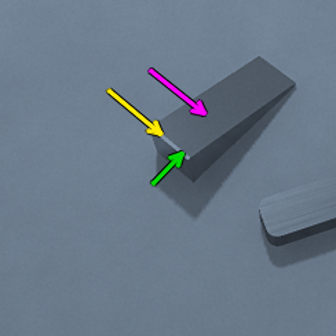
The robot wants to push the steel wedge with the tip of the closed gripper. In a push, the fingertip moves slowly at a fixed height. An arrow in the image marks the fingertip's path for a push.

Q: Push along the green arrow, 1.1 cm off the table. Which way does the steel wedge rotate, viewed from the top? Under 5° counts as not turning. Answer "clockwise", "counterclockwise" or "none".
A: none
